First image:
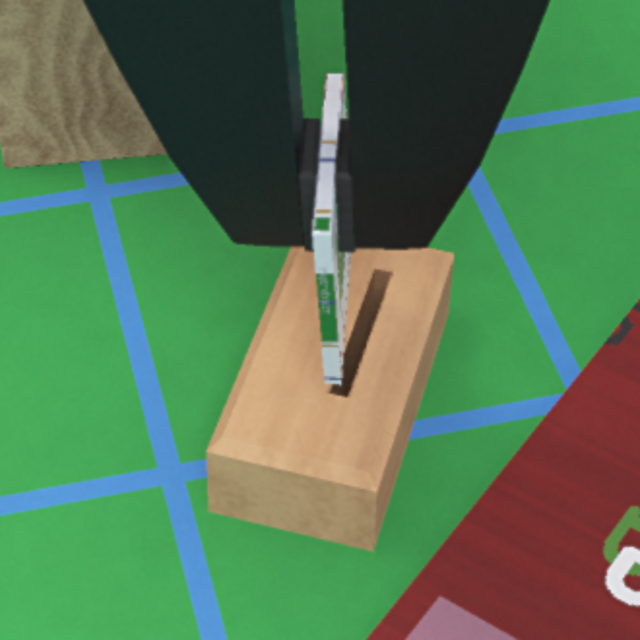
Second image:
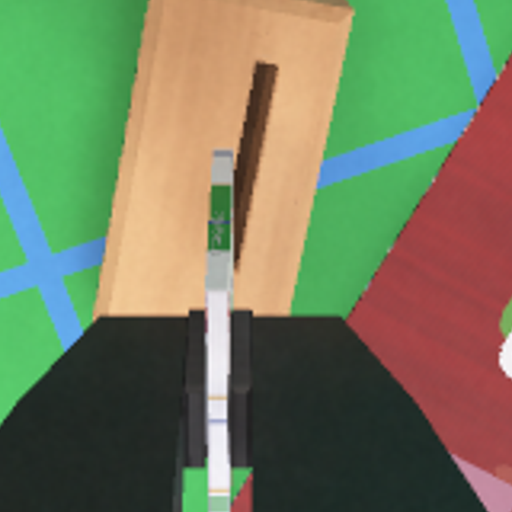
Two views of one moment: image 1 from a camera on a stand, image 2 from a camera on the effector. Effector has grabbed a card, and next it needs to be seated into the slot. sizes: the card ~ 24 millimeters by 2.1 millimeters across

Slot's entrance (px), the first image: (361, 329)
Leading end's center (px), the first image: (338, 306)
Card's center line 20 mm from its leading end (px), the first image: (332, 213)
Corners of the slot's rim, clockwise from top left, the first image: (374, 267), (392, 270), (348, 396), (329, 391)
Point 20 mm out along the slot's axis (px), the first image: (366, 222)
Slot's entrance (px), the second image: (246, 168)
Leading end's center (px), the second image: (223, 249)
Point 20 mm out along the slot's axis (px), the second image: (255, 214)
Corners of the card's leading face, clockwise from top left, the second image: (213, 147), (232, 147), (234, 345), (215, 345)
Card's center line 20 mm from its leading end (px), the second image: (220, 341)
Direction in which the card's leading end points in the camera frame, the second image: [0.00, -0.46, 0.89]
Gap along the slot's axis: 10.7 mm
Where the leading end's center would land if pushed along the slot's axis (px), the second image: (220, 222)
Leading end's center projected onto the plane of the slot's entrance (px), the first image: (336, 362)
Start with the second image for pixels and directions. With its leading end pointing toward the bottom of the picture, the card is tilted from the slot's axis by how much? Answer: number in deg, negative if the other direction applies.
-10
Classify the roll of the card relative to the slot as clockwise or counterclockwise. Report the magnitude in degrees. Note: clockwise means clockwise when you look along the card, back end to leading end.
11° counterclockwise
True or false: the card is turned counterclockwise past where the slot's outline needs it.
True
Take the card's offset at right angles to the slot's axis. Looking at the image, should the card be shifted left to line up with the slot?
No
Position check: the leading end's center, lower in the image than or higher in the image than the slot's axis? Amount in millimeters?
6.4 mm lower
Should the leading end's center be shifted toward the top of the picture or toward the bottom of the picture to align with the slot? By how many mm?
6.4 mm up
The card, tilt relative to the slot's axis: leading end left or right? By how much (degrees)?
3° right
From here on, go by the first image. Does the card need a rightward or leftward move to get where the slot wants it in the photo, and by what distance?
Rightward, 3.2 mm
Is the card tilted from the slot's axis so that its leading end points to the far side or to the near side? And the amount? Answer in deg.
10° to the far side
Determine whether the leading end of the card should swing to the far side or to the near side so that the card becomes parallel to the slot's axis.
Near side
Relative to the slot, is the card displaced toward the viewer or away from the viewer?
Toward the viewer
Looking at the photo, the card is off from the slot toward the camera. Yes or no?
Yes
